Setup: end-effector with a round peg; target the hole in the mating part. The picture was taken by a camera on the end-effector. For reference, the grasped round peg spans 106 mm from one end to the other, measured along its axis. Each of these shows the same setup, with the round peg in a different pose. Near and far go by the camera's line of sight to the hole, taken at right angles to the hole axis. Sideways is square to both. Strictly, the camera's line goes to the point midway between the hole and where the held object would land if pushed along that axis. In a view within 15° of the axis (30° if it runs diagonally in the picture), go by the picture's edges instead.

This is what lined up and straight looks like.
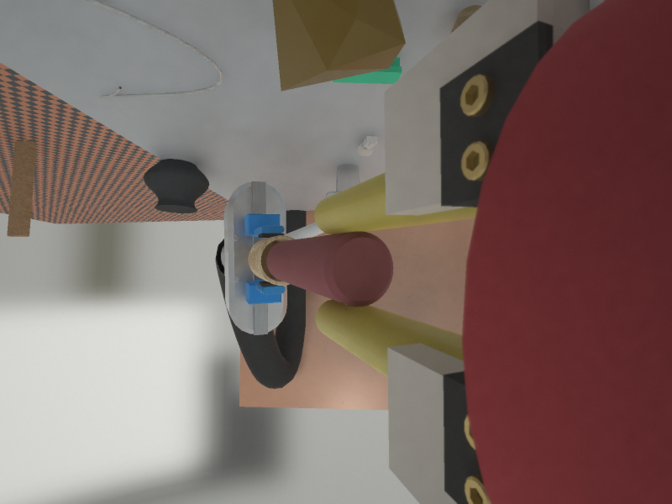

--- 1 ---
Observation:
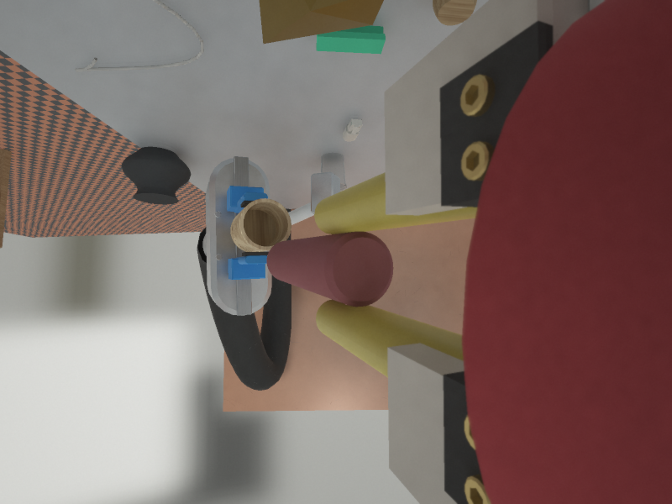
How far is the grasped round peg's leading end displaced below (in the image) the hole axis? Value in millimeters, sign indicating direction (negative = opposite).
21.7
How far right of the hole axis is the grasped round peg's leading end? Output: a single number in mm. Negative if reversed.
10.9
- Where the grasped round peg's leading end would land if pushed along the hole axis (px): (284, 261)

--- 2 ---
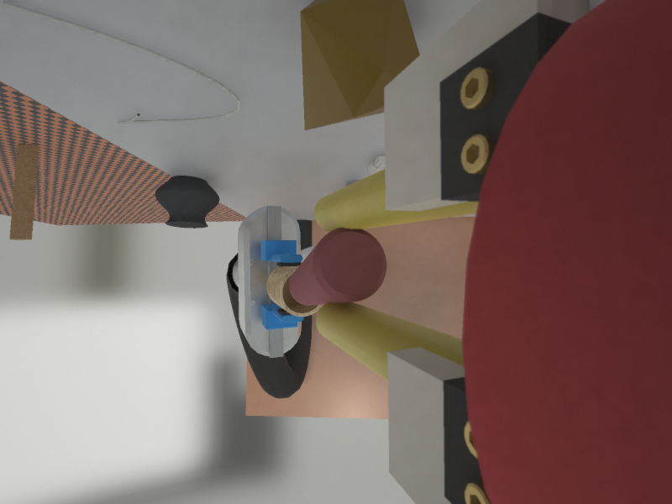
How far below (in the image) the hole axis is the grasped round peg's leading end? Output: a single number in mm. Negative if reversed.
-4.8
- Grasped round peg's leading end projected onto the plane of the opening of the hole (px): (303, 284)

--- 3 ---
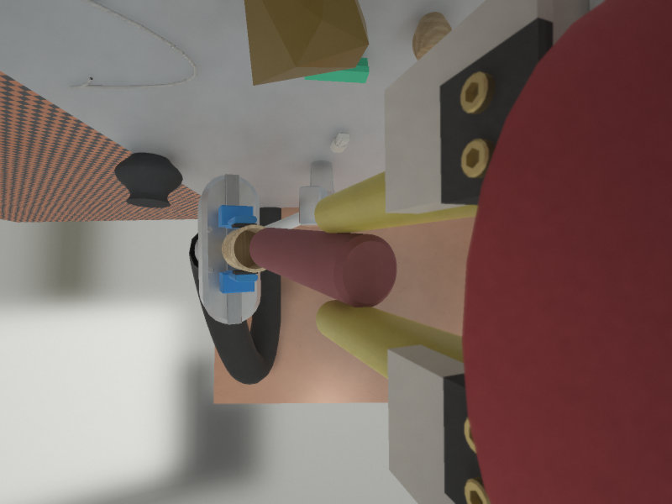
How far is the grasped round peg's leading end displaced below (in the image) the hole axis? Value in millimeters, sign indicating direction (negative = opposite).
0.0
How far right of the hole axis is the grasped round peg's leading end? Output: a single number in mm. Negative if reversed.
2.5
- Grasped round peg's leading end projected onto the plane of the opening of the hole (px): (259, 248)
